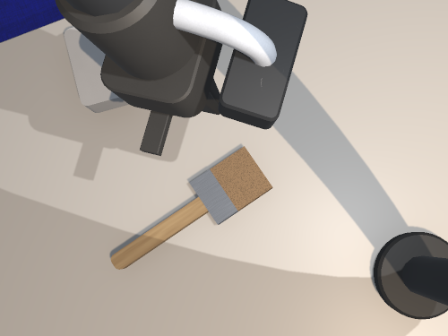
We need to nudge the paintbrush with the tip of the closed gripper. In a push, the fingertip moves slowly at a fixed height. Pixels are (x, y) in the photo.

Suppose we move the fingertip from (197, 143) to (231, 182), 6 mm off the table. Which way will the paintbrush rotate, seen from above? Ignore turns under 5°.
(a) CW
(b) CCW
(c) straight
a
